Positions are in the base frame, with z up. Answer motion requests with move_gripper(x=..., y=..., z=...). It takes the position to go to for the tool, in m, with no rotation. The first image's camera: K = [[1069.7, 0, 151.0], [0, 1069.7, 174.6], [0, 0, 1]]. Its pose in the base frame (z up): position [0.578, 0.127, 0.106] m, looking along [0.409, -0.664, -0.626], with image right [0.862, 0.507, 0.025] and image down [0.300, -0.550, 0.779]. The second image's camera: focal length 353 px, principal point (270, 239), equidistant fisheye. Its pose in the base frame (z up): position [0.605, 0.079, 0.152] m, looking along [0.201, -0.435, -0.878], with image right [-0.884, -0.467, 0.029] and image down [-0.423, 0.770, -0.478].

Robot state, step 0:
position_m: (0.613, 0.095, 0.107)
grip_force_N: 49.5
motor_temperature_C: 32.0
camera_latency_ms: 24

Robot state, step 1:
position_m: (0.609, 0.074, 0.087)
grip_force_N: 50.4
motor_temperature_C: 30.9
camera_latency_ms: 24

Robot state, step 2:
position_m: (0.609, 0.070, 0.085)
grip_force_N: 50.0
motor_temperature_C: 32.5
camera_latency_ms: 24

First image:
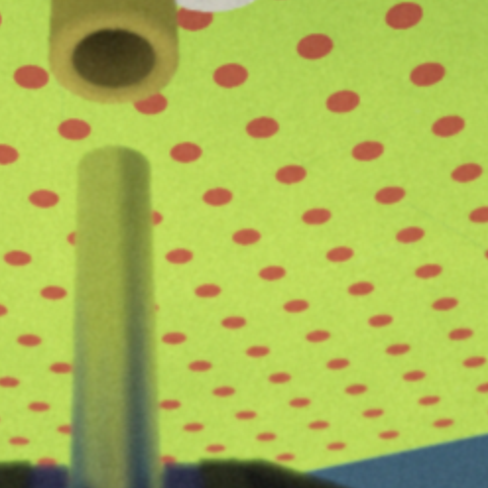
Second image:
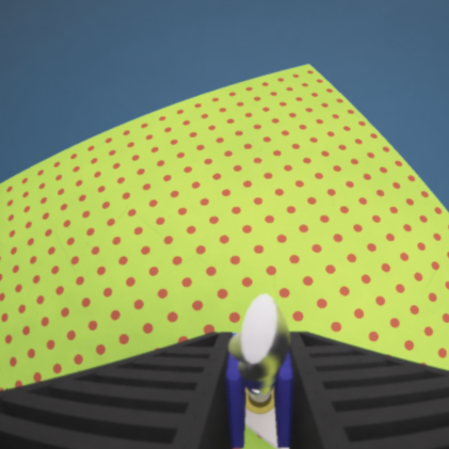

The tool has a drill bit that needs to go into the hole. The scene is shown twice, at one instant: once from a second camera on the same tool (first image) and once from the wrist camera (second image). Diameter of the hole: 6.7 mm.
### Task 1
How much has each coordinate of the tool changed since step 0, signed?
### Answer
(-0.004, -0.025, -0.022)
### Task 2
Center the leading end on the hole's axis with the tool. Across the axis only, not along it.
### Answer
move_gripper(x=0.609, y=0.071, z=0.085)
